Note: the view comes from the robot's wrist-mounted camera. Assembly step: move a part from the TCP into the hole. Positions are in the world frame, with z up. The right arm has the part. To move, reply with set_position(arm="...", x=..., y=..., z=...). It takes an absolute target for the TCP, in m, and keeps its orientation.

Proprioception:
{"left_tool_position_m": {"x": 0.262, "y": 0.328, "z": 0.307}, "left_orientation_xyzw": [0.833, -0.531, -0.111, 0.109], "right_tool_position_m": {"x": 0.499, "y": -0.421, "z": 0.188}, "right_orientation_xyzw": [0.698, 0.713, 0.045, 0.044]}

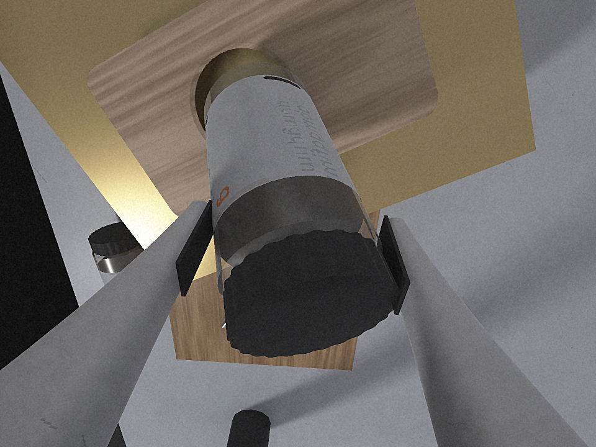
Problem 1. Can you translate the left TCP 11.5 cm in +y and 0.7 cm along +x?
set_position(arm="left", x=0.269, y=0.443, z=0.307)
